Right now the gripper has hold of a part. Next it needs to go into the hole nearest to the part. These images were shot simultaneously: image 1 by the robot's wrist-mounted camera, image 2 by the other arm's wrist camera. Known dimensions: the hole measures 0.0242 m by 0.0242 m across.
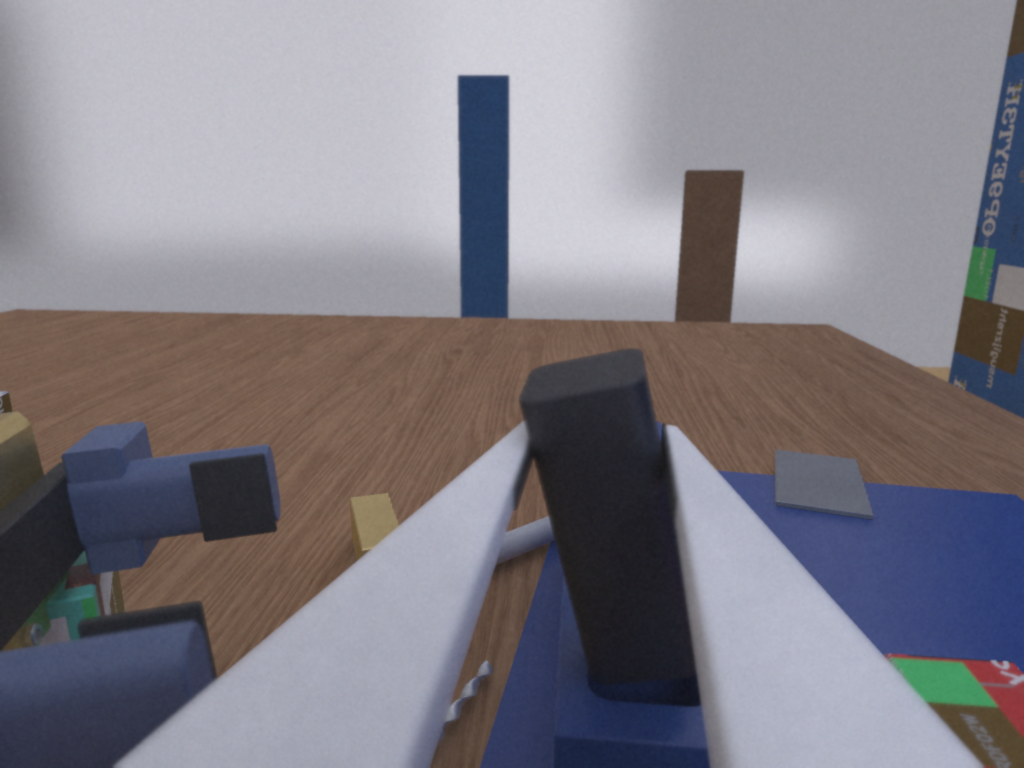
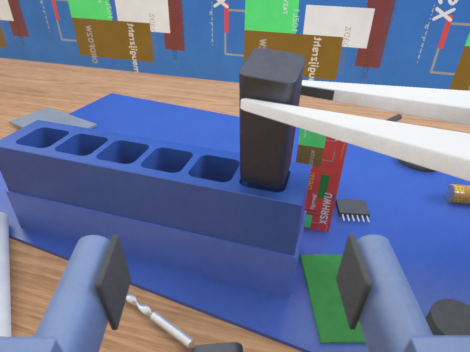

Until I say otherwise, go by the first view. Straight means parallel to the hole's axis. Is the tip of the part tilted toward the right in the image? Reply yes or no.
yes
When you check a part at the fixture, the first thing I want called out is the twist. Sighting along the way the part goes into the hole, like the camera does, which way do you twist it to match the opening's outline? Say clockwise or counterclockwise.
counterclockwise
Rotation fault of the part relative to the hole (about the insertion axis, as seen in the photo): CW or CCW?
CW
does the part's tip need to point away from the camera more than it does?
no
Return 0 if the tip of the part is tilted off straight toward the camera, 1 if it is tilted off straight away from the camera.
1
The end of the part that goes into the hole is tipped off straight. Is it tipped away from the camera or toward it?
away
